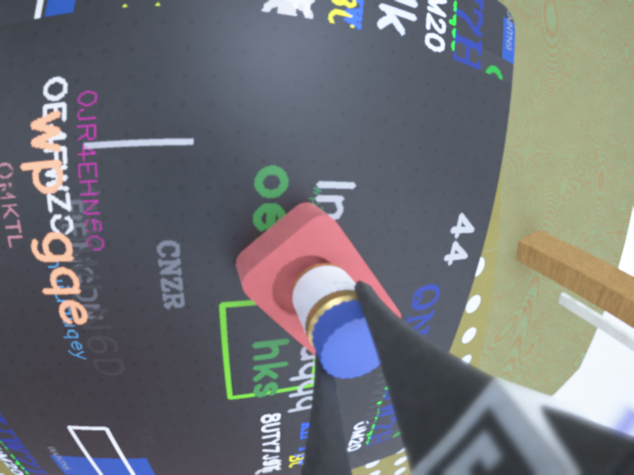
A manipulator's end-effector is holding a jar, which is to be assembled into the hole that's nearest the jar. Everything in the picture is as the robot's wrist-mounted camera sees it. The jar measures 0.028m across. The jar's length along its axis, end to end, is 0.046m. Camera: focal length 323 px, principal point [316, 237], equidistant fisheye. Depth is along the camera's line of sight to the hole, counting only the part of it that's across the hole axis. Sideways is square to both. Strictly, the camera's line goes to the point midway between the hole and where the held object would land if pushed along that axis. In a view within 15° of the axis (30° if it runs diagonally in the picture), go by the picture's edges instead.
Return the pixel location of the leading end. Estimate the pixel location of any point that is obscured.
[320, 289]
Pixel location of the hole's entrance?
[305, 287]
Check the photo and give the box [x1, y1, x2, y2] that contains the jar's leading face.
[294, 265, 344, 311]
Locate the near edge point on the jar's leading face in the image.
[307, 270]
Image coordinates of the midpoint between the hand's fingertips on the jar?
[342, 320]
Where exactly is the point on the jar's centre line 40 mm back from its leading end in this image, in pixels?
[351, 339]
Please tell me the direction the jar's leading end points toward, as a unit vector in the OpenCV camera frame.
[-0.27, -0.31, 0.91]
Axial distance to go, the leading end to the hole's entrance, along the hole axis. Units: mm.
3 mm
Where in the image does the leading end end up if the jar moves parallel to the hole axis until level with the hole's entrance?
[317, 285]
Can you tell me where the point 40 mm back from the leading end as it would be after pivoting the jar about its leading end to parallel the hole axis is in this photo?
[359, 341]
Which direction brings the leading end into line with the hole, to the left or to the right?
Left
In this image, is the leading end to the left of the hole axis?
No
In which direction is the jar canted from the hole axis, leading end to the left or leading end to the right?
Right
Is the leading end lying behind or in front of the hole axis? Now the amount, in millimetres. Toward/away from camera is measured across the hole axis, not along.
Behind, 3 mm
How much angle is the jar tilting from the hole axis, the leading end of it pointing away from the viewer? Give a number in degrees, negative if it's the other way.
+5
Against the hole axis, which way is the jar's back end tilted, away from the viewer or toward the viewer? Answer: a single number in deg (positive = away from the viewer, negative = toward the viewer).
-5
